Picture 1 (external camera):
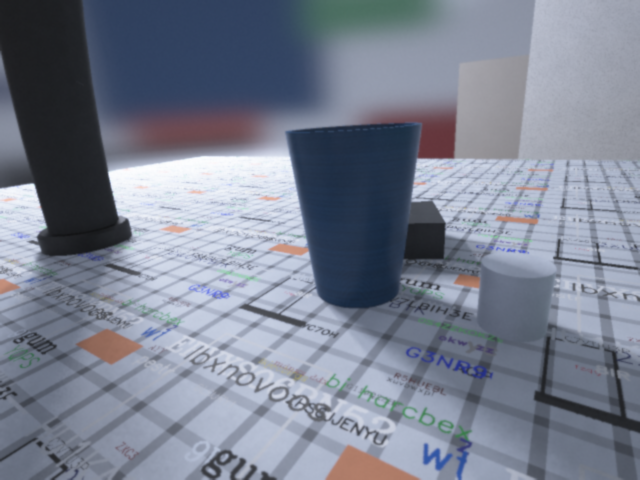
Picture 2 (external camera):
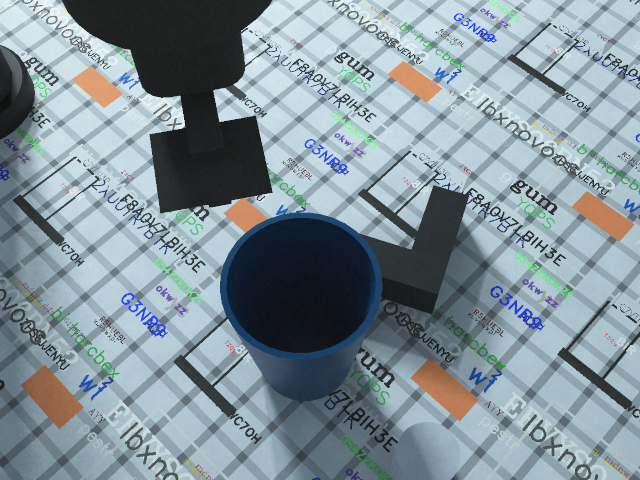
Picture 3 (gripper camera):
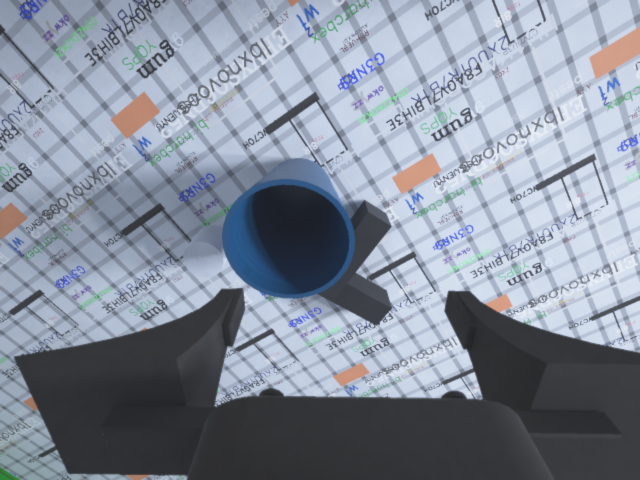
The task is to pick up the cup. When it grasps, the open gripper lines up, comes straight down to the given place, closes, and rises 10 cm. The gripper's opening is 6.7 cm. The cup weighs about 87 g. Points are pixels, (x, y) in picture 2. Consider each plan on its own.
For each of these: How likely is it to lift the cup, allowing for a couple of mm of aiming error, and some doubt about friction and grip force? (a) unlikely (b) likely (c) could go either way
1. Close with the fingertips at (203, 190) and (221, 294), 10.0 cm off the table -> a
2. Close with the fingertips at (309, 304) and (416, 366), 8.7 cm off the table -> b
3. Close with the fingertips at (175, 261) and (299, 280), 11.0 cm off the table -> c
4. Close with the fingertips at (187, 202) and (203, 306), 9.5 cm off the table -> a
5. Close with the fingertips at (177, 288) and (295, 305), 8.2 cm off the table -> b
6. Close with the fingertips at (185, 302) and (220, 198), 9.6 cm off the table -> a
